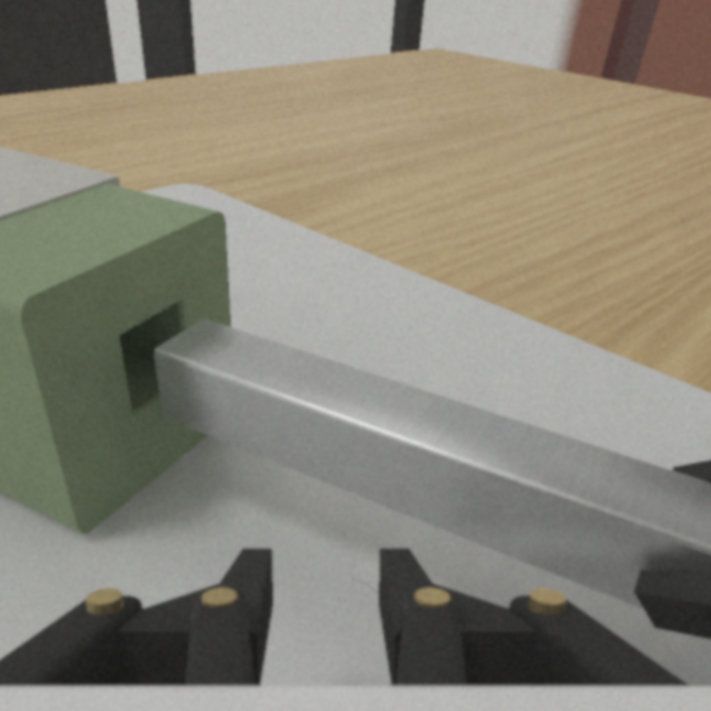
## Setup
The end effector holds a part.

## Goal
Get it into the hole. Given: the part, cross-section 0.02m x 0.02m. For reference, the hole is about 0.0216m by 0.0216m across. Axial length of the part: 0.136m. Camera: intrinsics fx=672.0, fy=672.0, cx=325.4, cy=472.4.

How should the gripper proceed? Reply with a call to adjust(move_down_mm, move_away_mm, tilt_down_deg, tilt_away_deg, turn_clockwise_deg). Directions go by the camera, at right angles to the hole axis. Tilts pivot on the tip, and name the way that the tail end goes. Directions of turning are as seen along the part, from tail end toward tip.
adjust(-0.3, -0.5, 0, 0, 0)
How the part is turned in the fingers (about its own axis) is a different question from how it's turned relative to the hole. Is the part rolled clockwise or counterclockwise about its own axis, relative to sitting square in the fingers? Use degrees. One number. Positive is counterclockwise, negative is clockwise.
-12
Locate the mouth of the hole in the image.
(157, 357)
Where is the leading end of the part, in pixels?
(184, 368)
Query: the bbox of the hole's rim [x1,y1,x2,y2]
[121, 302, 188, 412]
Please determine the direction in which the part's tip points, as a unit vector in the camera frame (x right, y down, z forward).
[-0.87, -0.34, 0.36]
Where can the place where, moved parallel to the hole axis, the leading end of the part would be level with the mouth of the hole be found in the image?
(158, 358)
